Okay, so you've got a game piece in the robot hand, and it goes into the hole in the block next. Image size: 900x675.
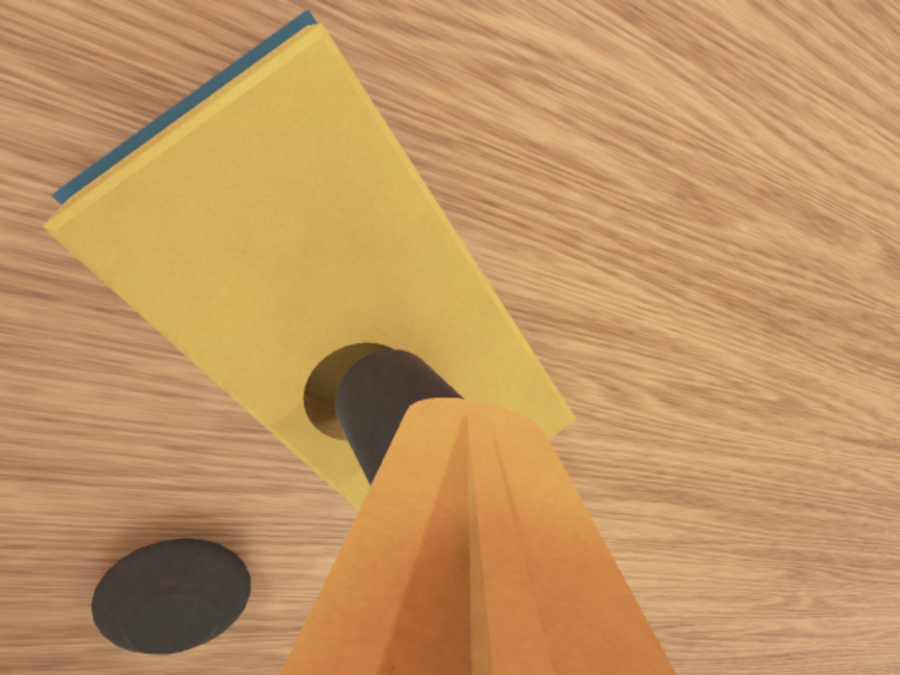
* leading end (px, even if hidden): (387, 398)
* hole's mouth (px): (361, 393)
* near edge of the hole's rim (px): (341, 347)
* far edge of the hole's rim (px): (379, 434)
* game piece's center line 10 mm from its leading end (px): (400, 416)
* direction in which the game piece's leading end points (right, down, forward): [-0.37, -0.25, 0.89]
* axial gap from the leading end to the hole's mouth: 2.4 mm
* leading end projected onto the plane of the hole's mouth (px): (384, 393)
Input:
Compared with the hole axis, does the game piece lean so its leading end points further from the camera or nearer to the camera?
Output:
further
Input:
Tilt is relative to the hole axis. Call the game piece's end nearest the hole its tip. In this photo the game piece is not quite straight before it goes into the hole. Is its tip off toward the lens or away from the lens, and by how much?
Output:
Away from the lens, 8°
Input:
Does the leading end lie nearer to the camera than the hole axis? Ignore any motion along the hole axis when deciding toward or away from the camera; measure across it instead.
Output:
no
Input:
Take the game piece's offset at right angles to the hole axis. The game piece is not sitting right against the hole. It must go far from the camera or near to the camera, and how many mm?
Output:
Near to the camera, by 2.5 mm.
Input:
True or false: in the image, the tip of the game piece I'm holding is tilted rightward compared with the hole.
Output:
False
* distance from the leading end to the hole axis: 5.4 mm
